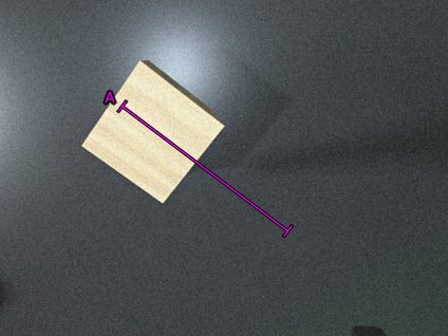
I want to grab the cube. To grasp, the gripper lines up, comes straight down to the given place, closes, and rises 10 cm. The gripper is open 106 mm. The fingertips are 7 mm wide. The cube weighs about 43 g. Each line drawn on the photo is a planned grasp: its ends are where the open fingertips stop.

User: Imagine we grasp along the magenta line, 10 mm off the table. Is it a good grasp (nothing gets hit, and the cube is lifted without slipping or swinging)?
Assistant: No.
